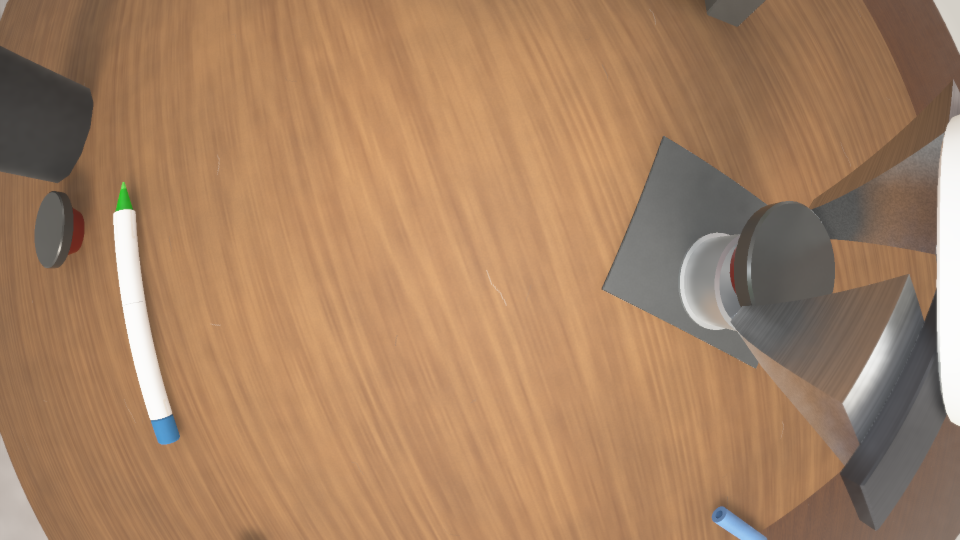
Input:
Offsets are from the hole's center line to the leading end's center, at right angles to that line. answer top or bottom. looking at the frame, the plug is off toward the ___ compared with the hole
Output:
top
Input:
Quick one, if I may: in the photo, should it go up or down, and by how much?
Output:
Down, 4.9 mm
